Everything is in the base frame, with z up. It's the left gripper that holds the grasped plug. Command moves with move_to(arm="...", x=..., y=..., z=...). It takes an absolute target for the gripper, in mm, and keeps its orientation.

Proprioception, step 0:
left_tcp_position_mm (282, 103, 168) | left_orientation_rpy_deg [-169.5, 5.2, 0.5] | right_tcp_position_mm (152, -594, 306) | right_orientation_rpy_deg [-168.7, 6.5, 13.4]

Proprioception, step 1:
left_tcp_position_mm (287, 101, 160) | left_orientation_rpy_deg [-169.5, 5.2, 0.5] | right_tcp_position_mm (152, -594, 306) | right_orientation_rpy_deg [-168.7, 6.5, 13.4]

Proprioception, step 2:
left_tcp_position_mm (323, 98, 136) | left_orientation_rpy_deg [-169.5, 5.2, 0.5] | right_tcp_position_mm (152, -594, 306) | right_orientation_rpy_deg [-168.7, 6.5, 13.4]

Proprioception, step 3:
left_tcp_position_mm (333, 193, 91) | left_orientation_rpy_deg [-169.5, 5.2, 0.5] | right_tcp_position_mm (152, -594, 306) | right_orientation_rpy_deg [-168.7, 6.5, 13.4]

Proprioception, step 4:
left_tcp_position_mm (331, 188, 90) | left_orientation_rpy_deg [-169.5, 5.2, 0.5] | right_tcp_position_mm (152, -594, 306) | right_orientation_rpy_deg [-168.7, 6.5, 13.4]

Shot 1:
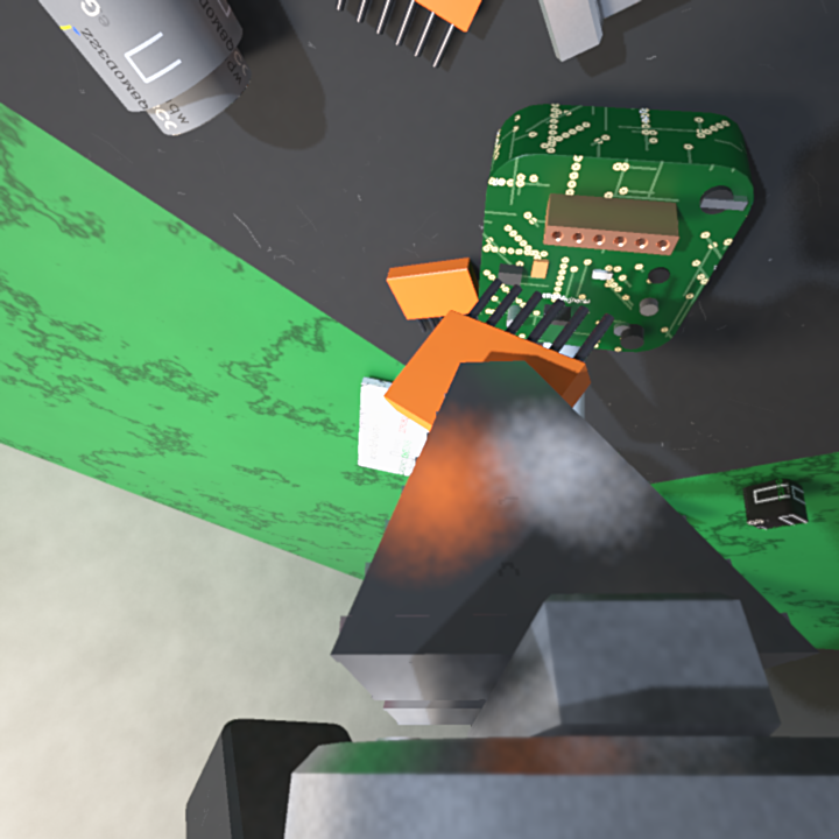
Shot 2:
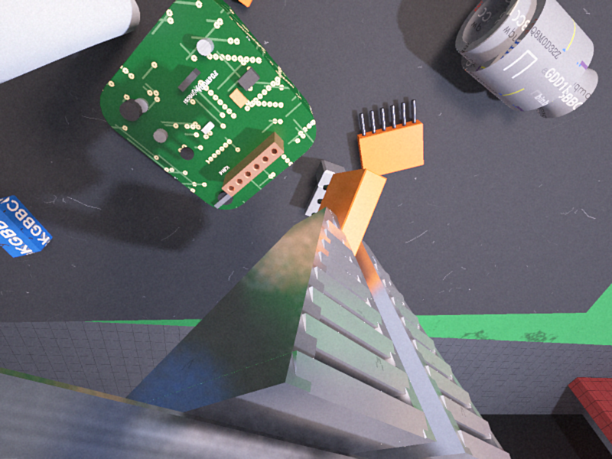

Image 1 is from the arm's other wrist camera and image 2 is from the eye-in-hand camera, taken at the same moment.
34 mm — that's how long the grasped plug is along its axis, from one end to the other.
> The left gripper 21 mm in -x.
move_to(arm="left", x=310, y=188, z=90)

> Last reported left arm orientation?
[-169.5, 5.2, 0.5]
